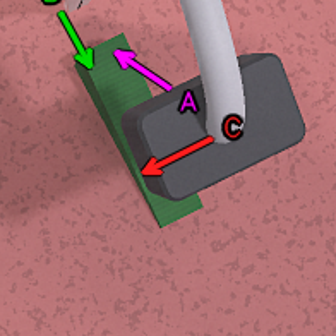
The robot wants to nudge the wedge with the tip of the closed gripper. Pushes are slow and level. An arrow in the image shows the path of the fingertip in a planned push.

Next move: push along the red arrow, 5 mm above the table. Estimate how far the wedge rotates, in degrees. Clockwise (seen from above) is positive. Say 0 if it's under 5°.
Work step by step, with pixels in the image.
The push goes from (210, 139) to (144, 172).
In the image, it goes mostly left.
The center of mass is at (129, 112).
The push's line passes below the center of mass.
Pushing left, below the center of mass, turns it clockwise.
Answer: 27
